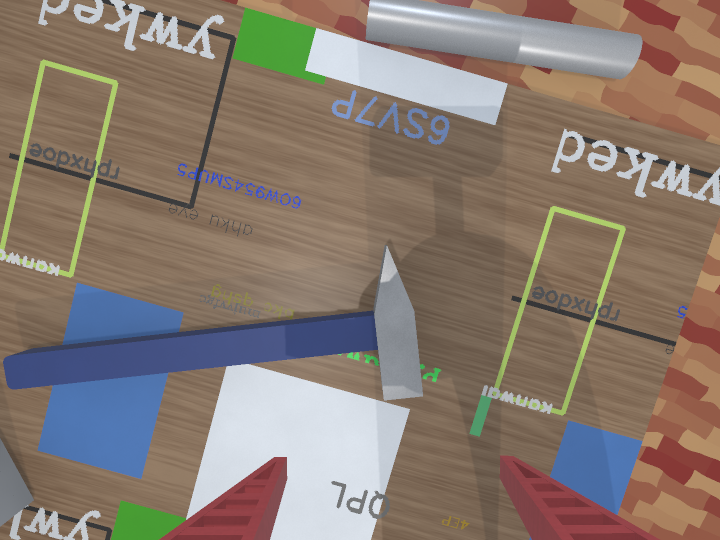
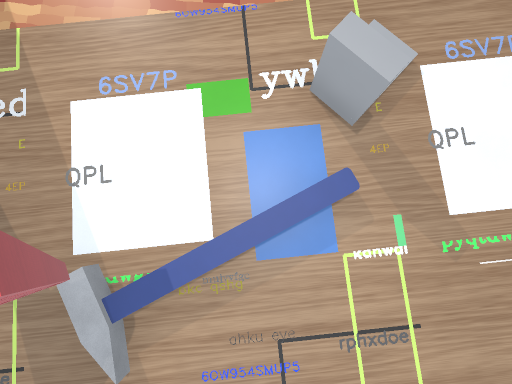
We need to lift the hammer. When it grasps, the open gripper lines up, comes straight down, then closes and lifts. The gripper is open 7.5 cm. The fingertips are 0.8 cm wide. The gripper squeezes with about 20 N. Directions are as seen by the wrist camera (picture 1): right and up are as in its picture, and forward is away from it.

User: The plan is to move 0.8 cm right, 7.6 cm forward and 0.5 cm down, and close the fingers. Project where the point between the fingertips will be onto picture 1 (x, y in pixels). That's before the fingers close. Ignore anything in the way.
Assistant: (396, 408)

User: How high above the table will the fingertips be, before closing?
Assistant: 3.1 cm

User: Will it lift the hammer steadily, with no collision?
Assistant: No.

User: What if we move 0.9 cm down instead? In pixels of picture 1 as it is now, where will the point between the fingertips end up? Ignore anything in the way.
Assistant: (393, 494)

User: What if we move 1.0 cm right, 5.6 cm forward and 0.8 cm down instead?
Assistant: (403, 427)
